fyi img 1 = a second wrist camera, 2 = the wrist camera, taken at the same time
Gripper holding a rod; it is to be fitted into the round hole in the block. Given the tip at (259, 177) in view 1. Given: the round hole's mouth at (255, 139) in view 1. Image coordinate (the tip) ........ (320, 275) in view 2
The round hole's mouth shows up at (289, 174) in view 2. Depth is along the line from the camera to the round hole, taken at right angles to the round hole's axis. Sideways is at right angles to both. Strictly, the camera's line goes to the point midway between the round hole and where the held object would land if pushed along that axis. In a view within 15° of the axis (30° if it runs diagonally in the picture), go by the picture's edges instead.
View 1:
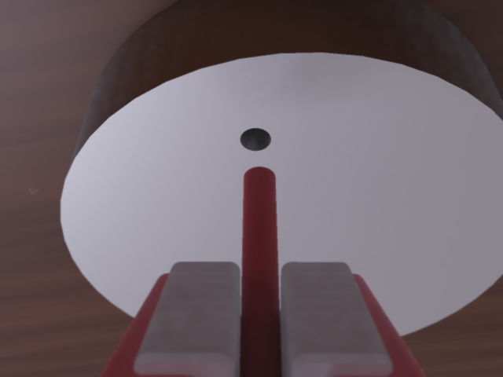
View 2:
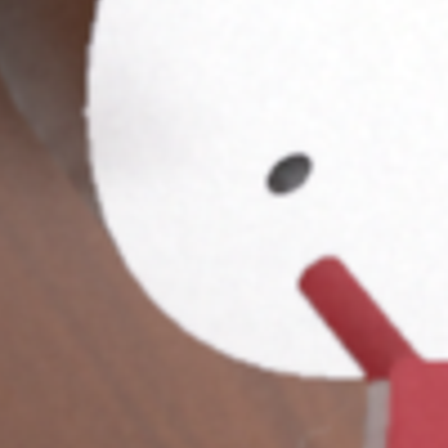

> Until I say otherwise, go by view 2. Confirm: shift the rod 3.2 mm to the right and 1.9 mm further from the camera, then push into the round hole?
Yes. It's already straight, so go ahead.
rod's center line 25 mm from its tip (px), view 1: (260, 347)
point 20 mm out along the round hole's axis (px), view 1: (255, 243)
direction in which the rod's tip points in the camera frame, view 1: [0.01, -0.73, 0.69]
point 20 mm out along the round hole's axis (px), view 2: (417, 327)
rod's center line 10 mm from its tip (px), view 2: (387, 358)
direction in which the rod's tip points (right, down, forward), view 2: [-0.56, -0.58, 0.60]
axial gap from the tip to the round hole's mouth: 11.7 mm
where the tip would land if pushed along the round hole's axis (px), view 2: (248, 187)
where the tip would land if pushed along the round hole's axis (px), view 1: (259, 121)

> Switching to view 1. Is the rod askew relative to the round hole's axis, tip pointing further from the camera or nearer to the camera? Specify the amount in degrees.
0.0°
